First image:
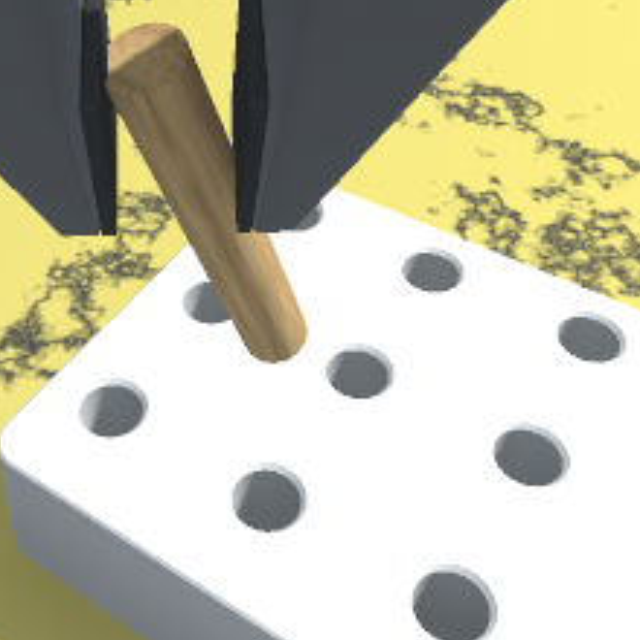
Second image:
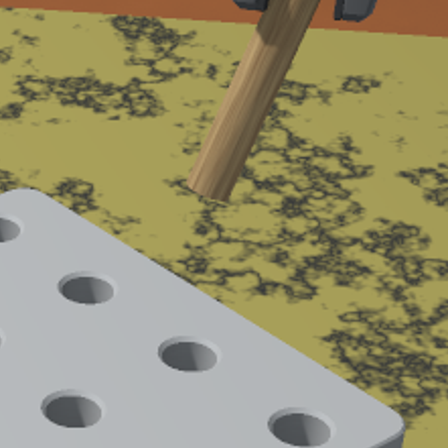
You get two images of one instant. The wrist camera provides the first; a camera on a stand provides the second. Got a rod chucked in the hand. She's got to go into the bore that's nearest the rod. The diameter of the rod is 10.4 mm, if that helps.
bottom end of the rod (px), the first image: x=275, y=332
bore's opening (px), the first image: x=266, y=496
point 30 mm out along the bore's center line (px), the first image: x=273, y=391
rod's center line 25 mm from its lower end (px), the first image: x=236, y=252
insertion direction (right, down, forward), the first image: [0.01, 0.79, 0.62]
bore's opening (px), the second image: x=189, y=353
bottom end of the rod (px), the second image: x=207, y=190
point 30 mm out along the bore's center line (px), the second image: x=199, y=248
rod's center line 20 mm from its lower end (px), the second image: x=243, y=111
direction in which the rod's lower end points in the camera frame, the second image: [-0.30, 0.84, 0.45]
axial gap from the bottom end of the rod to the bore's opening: 45.2 mm
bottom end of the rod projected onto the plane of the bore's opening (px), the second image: x=191, y=352
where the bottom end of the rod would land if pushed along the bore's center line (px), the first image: x=264, y=500

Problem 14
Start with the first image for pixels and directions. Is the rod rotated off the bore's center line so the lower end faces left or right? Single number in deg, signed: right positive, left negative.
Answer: +14

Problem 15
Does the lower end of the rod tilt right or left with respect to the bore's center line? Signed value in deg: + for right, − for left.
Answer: +14

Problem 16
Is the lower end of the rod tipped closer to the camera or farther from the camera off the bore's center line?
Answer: farther

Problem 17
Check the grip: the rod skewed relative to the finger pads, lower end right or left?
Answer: right

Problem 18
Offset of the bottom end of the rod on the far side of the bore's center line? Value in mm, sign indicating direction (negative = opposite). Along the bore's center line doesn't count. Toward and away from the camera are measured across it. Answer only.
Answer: -0.7
